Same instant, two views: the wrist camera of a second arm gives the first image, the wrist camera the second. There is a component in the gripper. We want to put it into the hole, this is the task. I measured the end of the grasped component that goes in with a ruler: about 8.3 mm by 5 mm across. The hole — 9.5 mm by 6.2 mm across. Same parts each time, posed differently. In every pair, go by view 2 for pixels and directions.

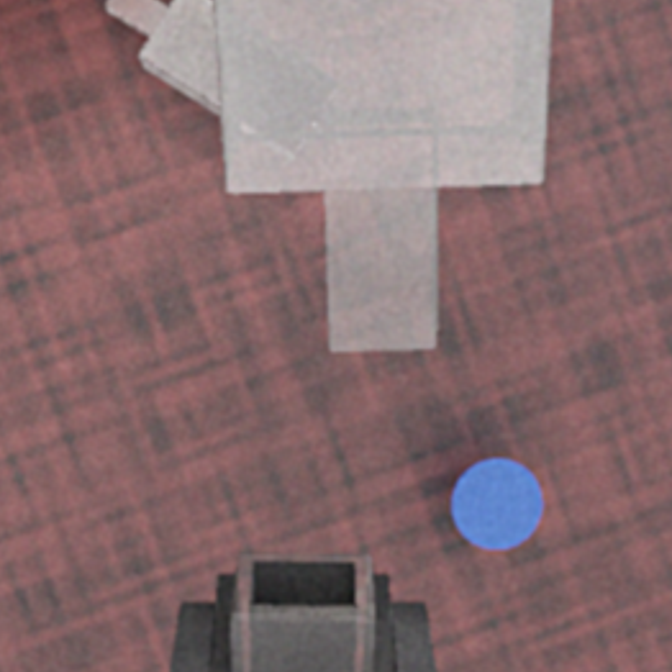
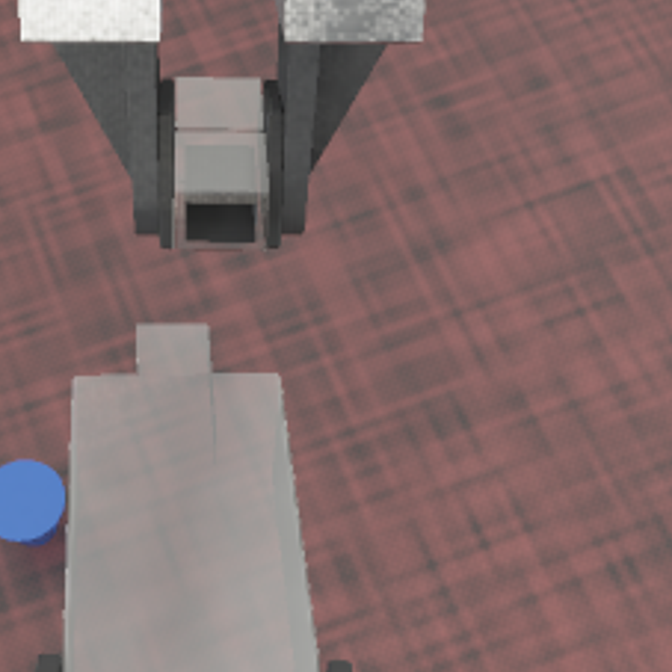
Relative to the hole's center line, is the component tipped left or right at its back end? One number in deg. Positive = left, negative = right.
-2

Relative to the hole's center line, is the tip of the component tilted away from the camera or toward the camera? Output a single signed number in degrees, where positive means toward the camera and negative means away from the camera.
3

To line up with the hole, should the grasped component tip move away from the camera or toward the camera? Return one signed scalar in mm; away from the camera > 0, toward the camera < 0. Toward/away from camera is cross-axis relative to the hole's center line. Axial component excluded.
-0.2

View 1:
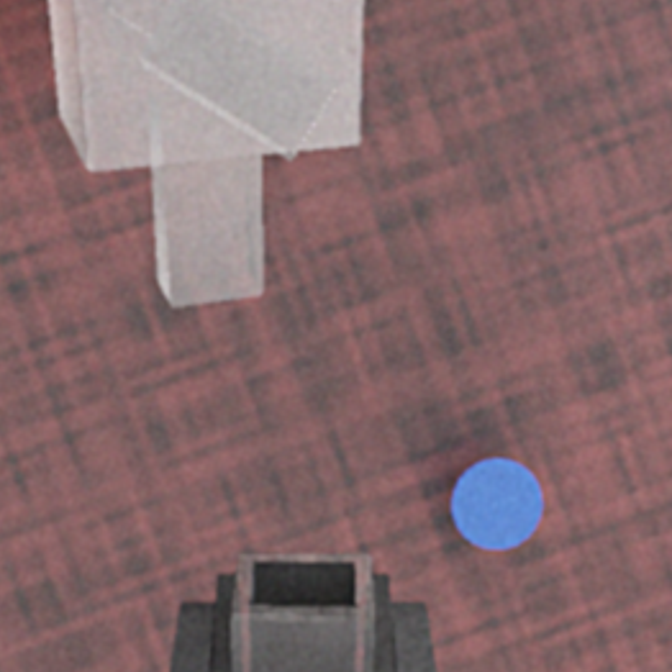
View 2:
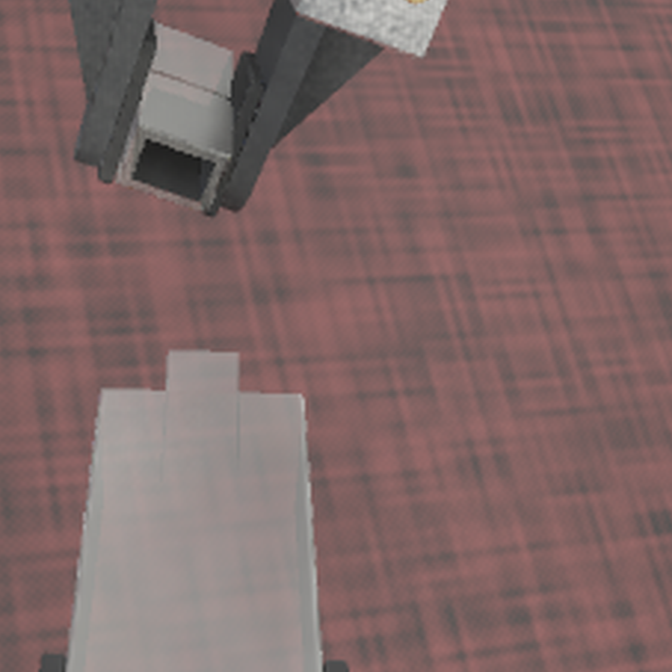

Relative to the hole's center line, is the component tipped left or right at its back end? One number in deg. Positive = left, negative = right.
0

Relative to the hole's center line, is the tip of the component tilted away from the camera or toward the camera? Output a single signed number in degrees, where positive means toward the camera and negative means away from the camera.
0

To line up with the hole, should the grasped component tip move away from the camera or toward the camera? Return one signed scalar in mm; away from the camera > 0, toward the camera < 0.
-13.0

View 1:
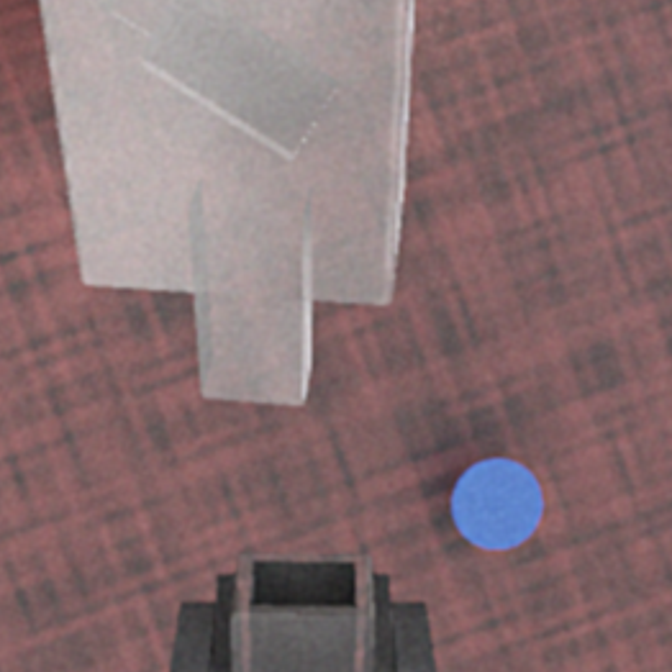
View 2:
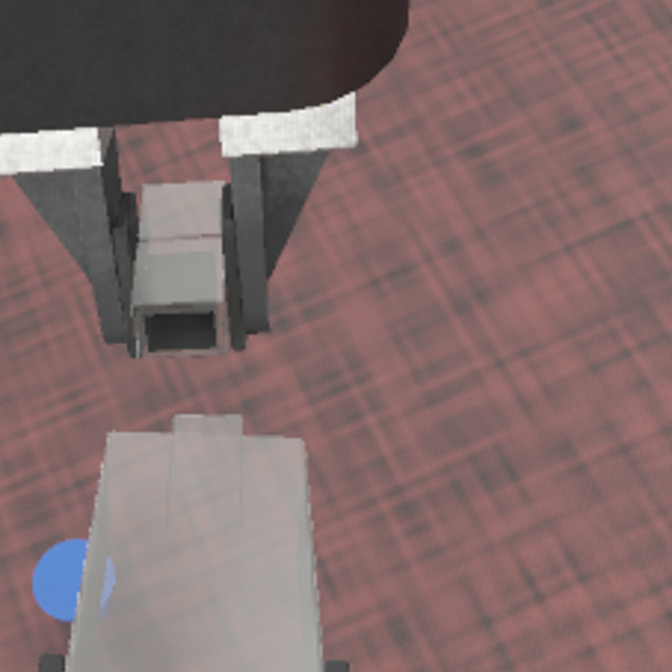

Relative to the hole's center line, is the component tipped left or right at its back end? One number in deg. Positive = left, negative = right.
1

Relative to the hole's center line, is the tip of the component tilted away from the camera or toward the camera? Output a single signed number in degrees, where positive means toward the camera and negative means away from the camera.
-11

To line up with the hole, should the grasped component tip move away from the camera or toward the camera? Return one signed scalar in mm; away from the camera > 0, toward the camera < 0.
-0.5
